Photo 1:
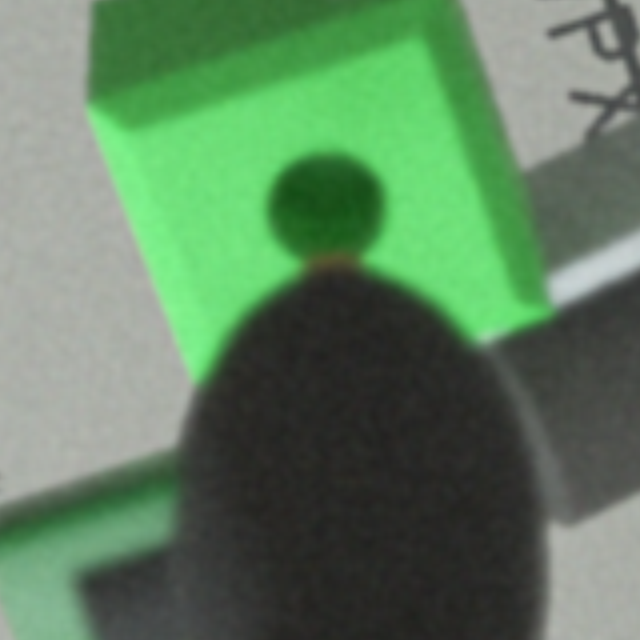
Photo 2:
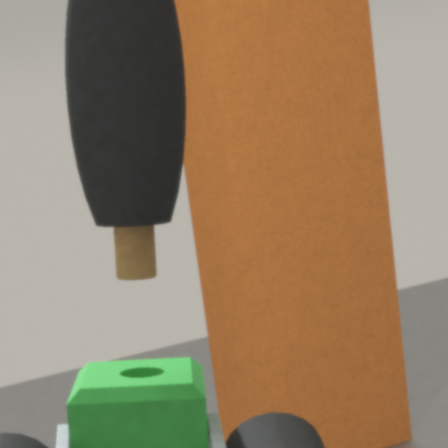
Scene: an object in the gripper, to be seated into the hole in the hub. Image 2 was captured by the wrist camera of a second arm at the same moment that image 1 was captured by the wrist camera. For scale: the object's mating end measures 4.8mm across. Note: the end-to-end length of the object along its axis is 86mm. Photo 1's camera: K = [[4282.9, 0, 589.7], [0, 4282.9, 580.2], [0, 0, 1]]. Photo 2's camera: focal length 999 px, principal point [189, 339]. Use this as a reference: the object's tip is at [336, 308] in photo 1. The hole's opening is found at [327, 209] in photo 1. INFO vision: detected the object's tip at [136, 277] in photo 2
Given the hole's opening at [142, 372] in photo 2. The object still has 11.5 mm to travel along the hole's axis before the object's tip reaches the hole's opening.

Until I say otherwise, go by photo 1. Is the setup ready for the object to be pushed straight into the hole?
Yes. It's lined up and straight, so slide it straight in.
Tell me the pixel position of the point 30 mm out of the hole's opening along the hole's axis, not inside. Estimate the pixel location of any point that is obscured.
[354, 495]
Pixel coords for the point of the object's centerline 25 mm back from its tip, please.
[361, 570]
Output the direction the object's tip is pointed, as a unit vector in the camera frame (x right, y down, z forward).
[-0.09, -0.42, 0.90]
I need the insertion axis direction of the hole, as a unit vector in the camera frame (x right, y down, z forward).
[-0.09, -0.42, 0.90]
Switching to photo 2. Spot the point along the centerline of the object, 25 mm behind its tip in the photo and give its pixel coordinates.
[124, 56]
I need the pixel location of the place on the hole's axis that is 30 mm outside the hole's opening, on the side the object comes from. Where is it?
[127, 115]
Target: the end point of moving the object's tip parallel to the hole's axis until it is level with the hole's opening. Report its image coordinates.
[142, 372]
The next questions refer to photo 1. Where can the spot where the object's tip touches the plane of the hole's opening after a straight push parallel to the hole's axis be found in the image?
[327, 209]
